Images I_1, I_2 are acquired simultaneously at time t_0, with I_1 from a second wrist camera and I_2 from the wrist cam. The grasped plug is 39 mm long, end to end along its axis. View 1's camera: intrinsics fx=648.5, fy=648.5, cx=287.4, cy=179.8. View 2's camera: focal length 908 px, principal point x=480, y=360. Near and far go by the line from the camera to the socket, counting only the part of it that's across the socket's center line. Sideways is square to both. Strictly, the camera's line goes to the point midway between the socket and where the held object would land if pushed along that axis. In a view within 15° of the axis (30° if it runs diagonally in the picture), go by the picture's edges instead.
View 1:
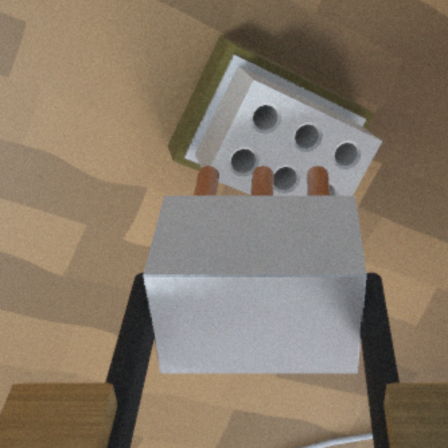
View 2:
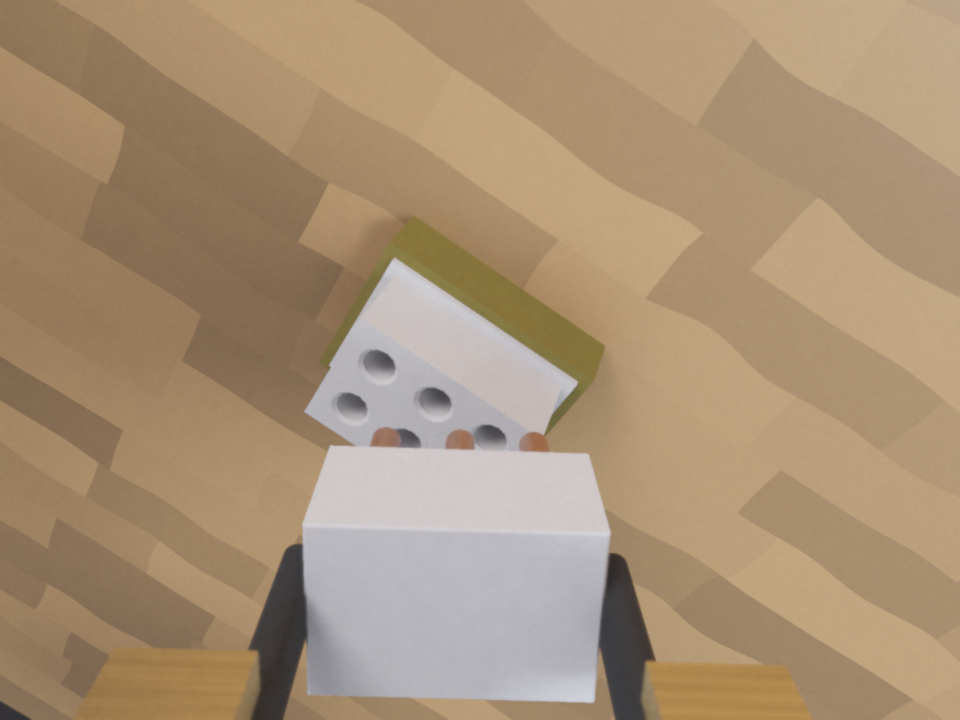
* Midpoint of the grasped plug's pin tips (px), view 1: x=263, y=196
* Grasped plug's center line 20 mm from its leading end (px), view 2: x=456, y=538
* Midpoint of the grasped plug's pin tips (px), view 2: x=458, y=475

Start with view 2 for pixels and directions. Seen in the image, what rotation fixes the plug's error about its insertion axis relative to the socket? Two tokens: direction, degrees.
clockwise 30

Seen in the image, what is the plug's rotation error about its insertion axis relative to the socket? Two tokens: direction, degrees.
anticlockwise 30

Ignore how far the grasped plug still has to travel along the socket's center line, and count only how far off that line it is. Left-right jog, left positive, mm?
10 mm

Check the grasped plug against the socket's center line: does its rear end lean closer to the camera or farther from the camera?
Closer

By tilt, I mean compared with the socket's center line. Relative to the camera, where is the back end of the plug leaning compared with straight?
Toward the camera

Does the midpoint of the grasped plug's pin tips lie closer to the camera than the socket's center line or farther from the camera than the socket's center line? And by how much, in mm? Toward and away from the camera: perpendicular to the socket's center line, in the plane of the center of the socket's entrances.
7 mm closer

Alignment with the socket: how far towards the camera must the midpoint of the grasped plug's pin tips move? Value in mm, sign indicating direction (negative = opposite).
-7
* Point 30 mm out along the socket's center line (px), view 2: x=354, y=534

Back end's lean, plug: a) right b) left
a

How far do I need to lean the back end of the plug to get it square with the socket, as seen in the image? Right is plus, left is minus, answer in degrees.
-10°
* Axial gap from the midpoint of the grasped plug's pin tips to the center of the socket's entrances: 15 mm
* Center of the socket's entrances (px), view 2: x=418, y=425
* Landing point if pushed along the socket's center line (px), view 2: x=483, y=424
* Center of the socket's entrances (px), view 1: x=296, y=158
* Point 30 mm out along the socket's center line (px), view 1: x=338, y=204
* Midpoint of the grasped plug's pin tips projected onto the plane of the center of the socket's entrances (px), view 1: x=249, y=174
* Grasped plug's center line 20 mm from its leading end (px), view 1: x=260, y=255

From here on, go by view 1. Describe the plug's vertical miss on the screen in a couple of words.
Too far down

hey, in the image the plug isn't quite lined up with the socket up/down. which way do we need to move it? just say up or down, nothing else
up

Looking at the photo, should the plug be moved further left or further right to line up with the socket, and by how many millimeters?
Further right, 12 mm

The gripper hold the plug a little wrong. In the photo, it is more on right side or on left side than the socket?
Left side

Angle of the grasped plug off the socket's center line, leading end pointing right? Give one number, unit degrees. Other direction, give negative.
+16

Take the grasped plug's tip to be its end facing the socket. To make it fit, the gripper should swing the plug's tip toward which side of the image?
Left
